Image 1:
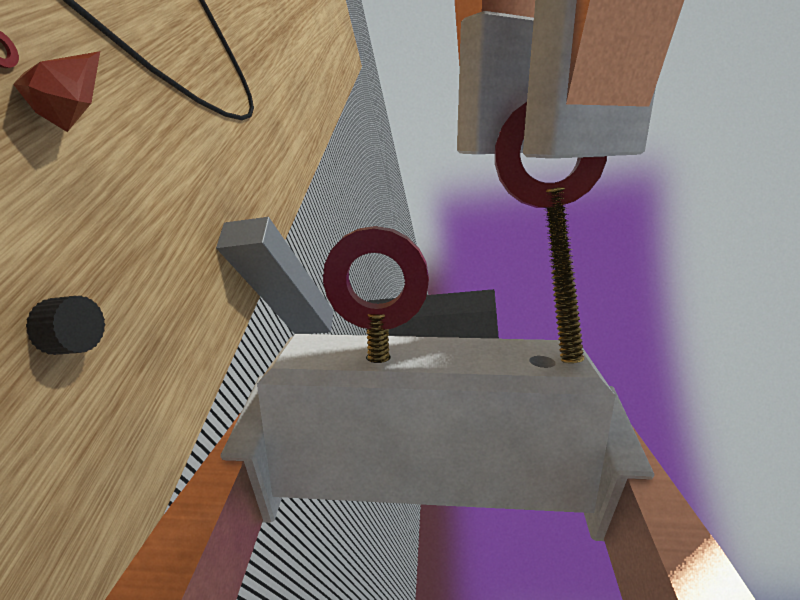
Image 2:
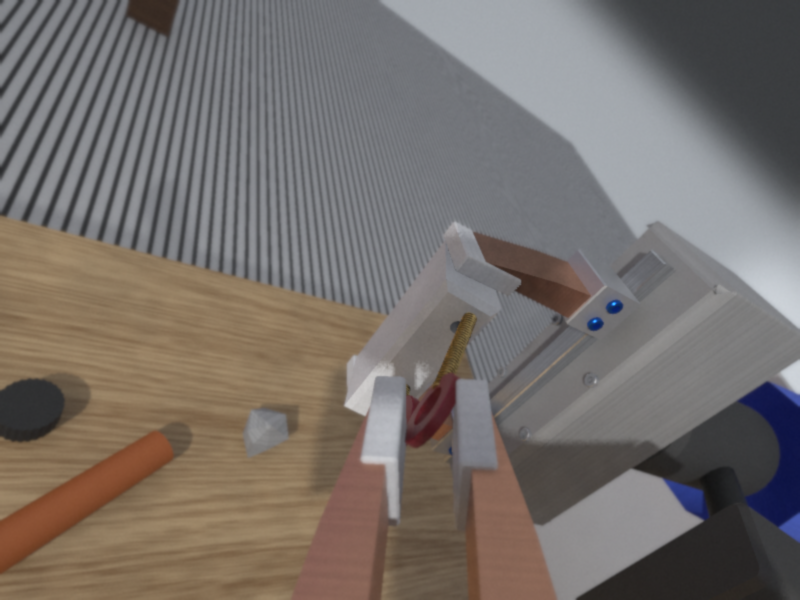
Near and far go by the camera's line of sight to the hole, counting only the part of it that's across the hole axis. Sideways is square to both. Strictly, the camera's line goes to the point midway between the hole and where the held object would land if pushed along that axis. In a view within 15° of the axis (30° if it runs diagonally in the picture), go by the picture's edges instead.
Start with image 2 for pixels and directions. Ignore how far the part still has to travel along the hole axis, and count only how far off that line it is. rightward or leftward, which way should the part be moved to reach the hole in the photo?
leftward
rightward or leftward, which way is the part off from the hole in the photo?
rightward
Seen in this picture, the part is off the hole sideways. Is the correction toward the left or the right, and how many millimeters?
Toward the left, 3 mm
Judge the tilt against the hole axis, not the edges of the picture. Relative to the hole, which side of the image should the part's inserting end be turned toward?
Left
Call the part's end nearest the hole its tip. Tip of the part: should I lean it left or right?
Left.
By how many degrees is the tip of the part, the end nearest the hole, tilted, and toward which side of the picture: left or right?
16° to the right
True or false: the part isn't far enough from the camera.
True
